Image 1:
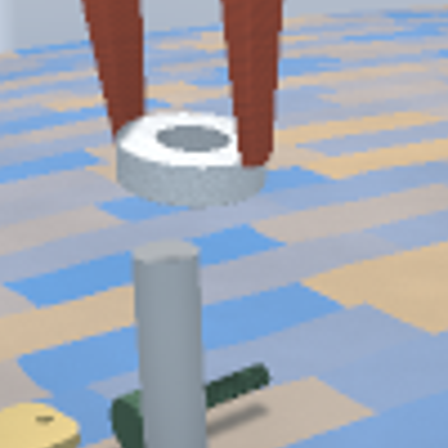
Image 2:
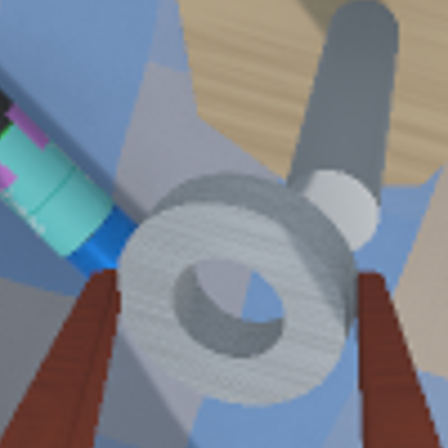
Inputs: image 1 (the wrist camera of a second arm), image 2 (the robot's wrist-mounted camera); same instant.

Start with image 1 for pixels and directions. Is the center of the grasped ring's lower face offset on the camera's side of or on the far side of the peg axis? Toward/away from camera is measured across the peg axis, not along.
camera's side
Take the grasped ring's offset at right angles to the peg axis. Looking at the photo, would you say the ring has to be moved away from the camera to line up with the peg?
Yes
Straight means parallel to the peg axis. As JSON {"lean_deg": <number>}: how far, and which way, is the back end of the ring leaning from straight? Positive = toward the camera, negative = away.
{"lean_deg": 7}
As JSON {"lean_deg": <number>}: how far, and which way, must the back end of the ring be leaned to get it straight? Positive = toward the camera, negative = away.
{"lean_deg": -7}
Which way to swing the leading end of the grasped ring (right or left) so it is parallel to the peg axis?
right
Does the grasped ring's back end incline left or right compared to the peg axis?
right
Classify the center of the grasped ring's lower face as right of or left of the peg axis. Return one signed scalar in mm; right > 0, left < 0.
4.7
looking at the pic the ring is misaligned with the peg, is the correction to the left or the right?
to the left
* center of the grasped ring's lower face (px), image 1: (190, 177)
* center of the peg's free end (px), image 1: (165, 251)
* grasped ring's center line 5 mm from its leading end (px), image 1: (192, 149)
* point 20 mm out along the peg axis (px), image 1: (161, 138)
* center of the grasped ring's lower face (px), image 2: (248, 274)
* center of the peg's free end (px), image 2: (328, 214)
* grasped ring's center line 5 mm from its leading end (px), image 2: (233, 299)
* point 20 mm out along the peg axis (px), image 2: (309, 315)
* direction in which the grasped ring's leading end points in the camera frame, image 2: [0.26, -0.41, 0.87]
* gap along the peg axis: 14.5 mm
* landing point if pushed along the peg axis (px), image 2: (268, 205)
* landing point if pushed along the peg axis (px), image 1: (193, 260)
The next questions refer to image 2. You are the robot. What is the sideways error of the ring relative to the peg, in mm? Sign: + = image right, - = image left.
-7.2 mm
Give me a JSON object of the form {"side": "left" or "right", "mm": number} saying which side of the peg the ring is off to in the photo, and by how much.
{"side": "left", "mm": 7.2}
